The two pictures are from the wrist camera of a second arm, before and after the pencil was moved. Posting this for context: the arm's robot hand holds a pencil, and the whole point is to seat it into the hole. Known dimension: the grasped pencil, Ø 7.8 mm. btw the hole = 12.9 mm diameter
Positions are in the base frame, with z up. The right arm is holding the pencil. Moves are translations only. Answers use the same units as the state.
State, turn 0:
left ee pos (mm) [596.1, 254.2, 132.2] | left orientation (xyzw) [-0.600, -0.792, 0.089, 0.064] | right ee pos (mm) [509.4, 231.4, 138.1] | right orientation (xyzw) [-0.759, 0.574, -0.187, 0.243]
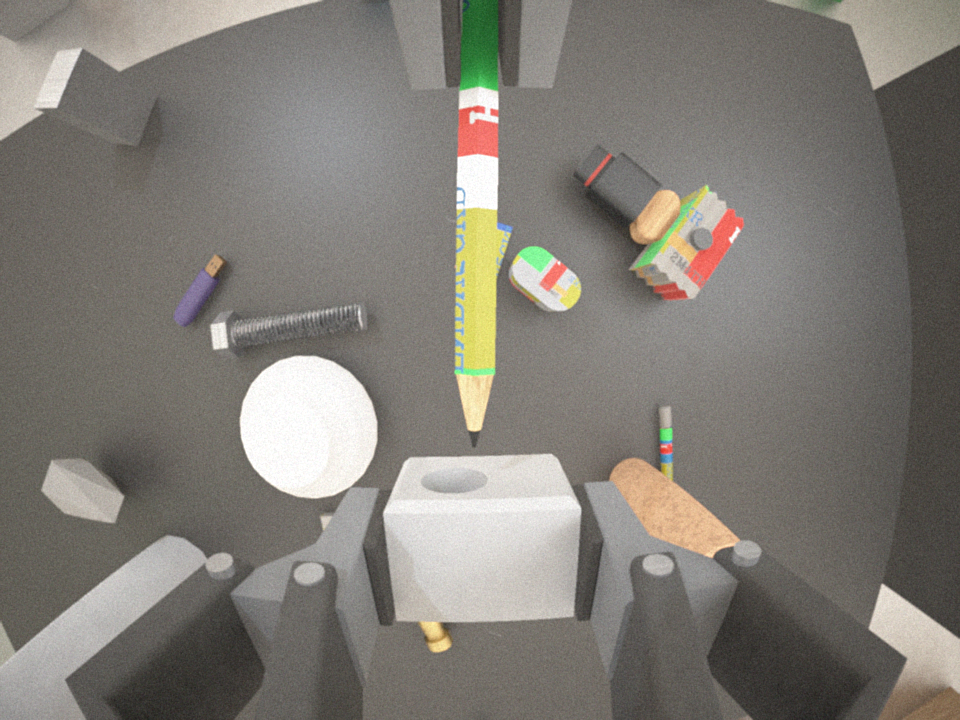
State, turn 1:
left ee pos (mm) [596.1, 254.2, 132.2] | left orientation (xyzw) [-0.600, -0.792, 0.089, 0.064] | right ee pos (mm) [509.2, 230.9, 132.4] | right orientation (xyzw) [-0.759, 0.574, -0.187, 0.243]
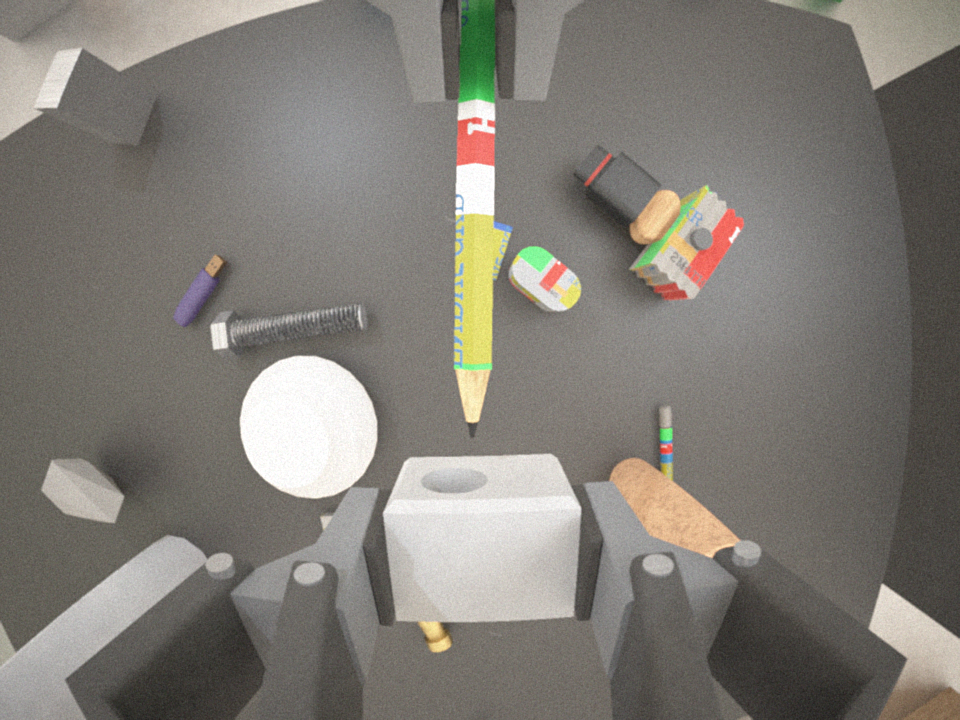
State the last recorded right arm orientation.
[-0.759, 0.574, -0.187, 0.243]

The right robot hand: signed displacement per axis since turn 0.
[-0.2, -0.5, -5.7]
